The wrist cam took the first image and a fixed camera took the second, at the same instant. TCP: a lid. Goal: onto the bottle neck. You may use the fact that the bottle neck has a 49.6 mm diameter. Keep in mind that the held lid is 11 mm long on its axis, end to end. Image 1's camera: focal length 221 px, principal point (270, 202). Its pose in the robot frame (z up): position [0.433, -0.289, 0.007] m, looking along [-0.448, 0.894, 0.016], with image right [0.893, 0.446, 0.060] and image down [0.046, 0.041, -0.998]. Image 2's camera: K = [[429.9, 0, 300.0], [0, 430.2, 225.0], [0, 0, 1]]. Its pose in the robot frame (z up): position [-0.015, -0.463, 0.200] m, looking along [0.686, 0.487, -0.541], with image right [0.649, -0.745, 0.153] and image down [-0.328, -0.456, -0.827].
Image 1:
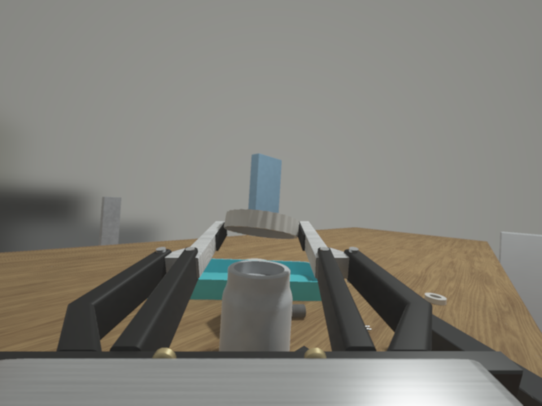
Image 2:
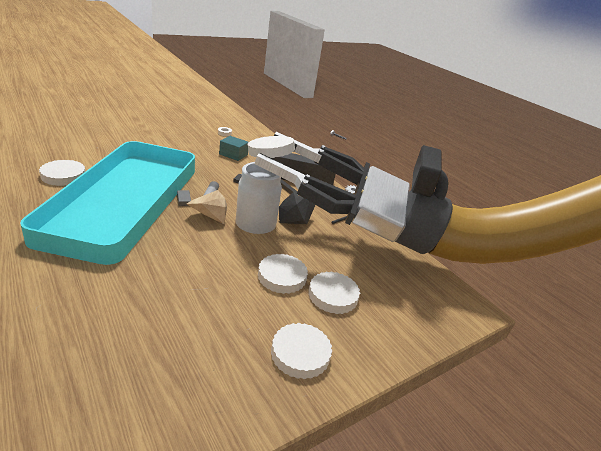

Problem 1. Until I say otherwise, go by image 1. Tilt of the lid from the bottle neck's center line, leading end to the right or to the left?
Left
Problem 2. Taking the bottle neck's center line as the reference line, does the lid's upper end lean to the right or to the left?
Right
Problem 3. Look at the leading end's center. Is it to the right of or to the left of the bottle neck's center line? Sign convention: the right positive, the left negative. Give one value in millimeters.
-0.5
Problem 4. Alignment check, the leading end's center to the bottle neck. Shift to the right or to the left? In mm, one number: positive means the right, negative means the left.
+0.5
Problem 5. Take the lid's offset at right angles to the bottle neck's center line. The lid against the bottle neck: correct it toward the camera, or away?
away
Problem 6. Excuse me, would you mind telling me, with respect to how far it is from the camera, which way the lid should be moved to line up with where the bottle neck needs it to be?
Farther from the camera
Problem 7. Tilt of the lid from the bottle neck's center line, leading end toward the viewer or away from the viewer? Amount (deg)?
Toward, 14 degrees
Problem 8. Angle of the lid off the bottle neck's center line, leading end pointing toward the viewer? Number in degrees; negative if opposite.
+14
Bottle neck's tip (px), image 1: (259, 267)
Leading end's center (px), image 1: (260, 233)
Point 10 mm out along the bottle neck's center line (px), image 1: (260, 255)
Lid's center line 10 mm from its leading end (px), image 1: (262, 220)
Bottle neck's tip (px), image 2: (262, 170)
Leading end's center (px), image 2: (271, 151)
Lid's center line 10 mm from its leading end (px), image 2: (271, 143)
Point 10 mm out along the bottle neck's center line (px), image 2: (262, 163)
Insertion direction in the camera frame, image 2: [-0.15, 0.83, 0.54]
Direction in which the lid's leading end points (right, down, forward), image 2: [0.07, 0.90, 0.44]
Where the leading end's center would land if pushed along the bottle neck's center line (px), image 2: (269, 172)
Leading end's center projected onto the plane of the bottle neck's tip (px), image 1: (258, 271)
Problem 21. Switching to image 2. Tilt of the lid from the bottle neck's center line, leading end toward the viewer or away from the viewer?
Toward
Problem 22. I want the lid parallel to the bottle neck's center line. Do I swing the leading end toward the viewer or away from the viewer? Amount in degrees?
Away, 8 degrees
